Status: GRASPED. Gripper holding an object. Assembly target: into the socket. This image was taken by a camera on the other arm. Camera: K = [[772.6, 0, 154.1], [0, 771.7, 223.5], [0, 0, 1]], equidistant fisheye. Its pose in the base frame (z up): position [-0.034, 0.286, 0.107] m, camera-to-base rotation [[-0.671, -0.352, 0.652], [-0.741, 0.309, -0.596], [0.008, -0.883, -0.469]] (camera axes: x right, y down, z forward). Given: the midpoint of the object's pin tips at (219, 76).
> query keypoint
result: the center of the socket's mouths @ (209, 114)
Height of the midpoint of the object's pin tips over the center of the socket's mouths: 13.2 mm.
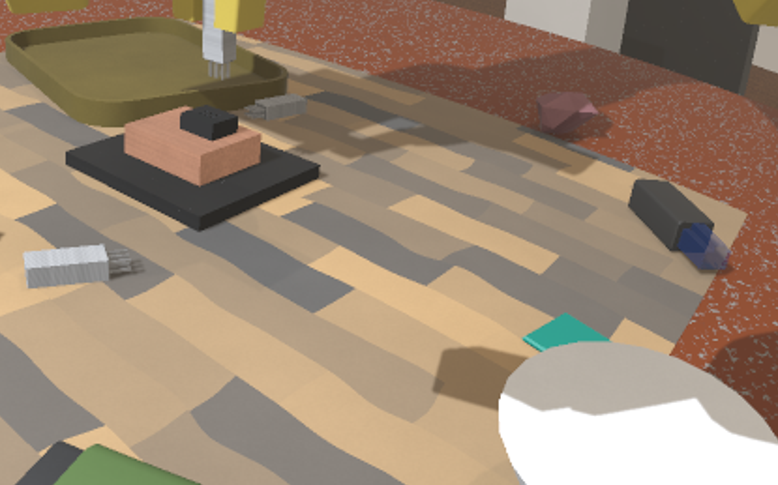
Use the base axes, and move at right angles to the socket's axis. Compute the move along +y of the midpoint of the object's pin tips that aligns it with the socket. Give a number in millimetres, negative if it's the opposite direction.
2
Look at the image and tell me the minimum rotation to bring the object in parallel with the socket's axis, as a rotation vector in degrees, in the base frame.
[4, 0, 0]
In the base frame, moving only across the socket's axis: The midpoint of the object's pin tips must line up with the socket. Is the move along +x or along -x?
+x
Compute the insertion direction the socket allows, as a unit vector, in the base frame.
[0.00, 0.00, -1.00]
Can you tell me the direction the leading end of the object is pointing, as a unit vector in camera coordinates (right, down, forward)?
[0.04, 0.86, 0.51]
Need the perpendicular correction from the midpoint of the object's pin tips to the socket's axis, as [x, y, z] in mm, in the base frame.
[2.4, 1.6, 0.0]
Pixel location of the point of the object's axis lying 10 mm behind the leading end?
(219, 47)
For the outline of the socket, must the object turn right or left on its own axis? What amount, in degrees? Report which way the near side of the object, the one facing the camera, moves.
Unclear from this view: somewhere between 24 deg left and 25 deg right. I'd look again from closer, or from another side.
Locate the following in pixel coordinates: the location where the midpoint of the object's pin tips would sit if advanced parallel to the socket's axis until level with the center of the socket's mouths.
(217, 115)
